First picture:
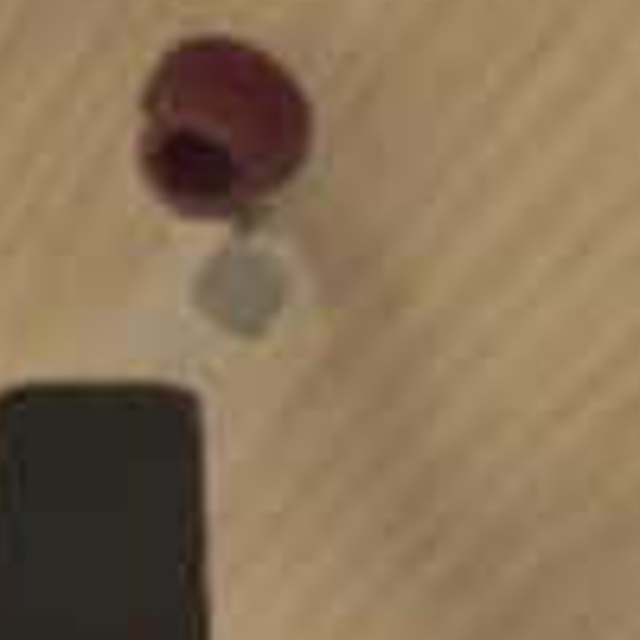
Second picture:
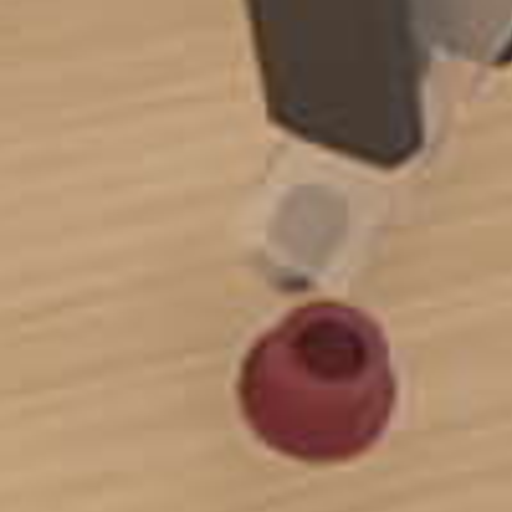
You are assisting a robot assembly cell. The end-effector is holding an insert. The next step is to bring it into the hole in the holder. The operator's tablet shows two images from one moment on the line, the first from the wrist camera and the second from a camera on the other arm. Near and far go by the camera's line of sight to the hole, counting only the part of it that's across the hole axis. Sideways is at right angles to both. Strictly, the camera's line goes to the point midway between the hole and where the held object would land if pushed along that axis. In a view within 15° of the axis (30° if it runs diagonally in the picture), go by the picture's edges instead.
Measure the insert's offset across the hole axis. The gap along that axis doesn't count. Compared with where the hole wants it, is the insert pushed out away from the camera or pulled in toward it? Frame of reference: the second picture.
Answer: Pushed out
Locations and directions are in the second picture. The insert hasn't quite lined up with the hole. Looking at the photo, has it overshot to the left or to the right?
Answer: It has overshot to the left.
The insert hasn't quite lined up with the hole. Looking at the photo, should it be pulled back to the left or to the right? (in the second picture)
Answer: It should be pulled back to the right.
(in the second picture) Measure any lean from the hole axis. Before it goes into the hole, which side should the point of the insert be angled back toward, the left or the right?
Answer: It should be angled back toward the right.
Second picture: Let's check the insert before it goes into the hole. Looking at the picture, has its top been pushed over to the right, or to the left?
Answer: Right
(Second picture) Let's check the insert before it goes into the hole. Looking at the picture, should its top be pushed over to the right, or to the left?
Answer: Left
